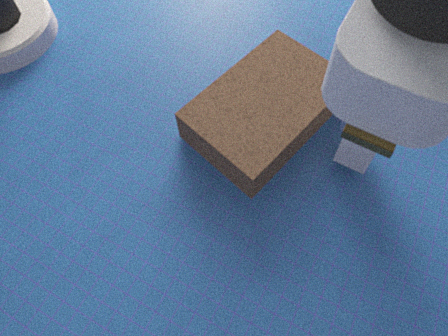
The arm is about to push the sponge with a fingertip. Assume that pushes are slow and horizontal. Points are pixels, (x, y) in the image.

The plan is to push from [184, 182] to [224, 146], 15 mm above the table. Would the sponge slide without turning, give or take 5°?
Yes
